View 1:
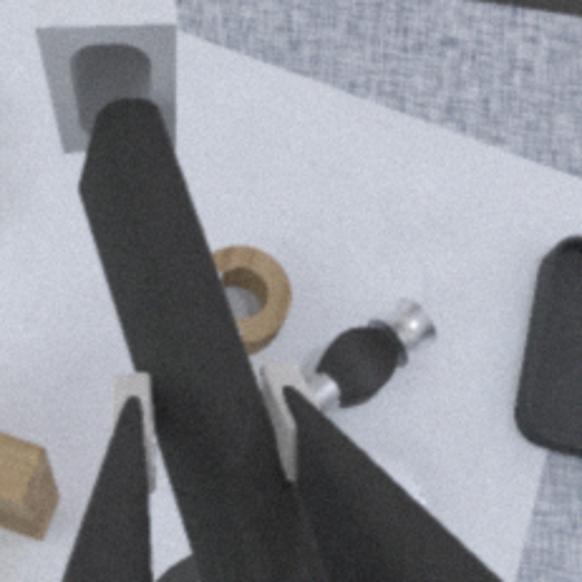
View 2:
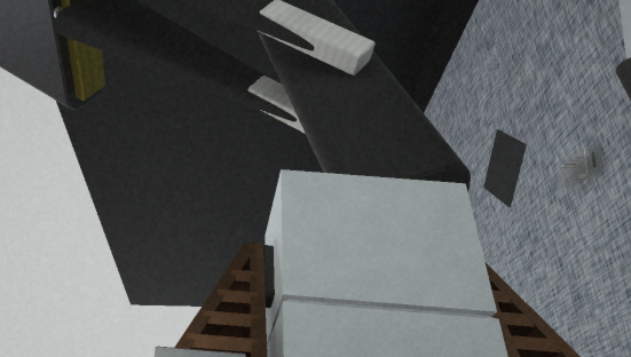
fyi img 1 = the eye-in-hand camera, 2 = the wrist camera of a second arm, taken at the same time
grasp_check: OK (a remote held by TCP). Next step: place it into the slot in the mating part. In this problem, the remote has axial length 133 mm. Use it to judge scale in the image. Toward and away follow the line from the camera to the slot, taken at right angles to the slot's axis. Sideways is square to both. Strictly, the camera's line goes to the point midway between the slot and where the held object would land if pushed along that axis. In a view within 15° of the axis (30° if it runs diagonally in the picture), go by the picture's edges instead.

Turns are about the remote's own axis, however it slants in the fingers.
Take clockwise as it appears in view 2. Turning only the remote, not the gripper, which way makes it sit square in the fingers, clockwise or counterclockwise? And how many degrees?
Clockwise, 17°
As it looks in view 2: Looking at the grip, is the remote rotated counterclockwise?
Yes
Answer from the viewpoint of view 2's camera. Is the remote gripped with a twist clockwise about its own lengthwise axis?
No
